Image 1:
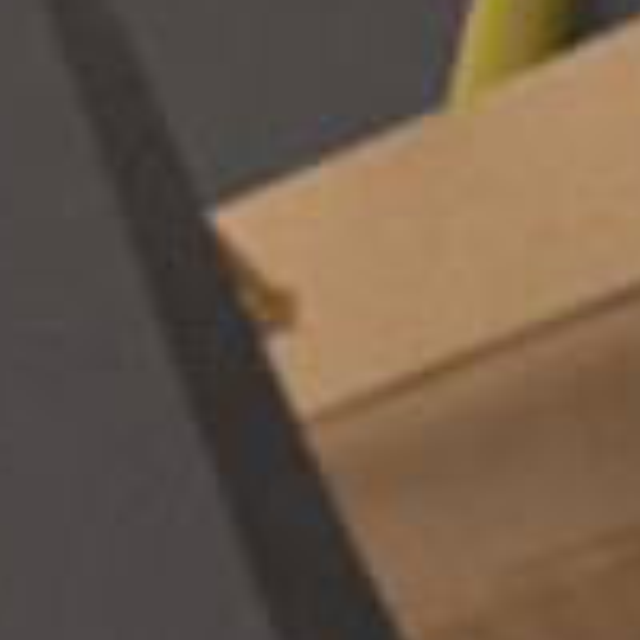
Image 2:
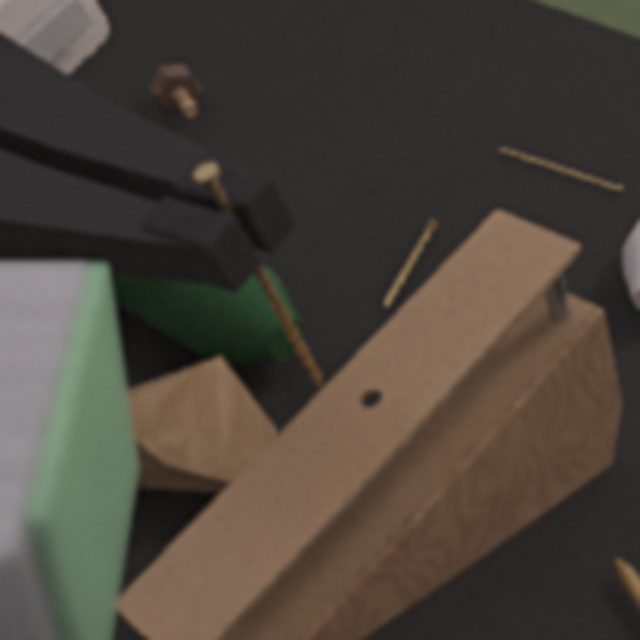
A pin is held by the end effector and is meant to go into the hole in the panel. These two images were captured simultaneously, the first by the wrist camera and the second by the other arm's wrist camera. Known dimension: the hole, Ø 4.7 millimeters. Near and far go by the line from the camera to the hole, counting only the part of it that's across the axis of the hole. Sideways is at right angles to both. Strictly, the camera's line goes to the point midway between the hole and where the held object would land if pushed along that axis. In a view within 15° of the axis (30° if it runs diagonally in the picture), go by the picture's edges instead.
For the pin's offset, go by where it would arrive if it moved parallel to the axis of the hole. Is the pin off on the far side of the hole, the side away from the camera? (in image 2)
Yes

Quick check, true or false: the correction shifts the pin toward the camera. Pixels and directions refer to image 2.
True

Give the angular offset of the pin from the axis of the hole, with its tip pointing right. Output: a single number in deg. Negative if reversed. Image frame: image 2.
+1

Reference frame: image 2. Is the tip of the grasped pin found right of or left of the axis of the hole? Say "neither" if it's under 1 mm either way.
left
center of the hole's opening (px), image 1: (271, 312)
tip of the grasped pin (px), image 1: (298, 332)
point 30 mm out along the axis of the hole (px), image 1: (25, 48)
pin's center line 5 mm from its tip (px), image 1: (257, 289)
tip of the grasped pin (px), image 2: (321, 386)
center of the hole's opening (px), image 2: (370, 398)
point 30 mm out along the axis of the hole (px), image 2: (324, 301)
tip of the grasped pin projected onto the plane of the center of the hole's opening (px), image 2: (328, 399)
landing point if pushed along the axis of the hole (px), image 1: (333, 370)
